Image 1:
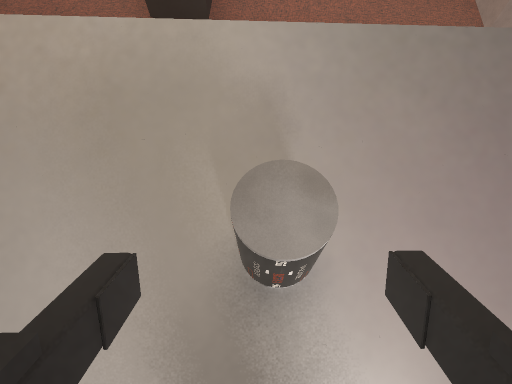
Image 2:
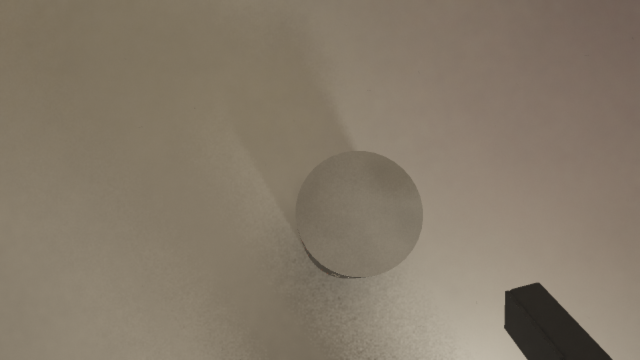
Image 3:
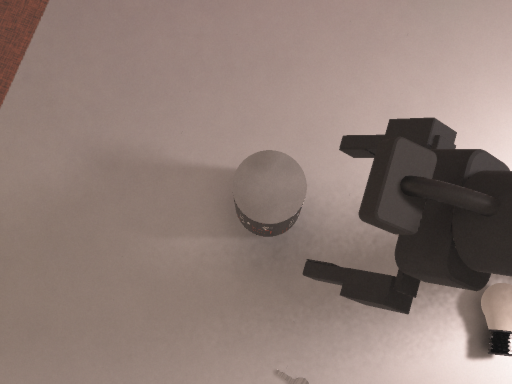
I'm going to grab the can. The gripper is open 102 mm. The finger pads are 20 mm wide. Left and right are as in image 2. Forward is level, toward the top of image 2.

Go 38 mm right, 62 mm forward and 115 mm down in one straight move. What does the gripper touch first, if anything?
The can
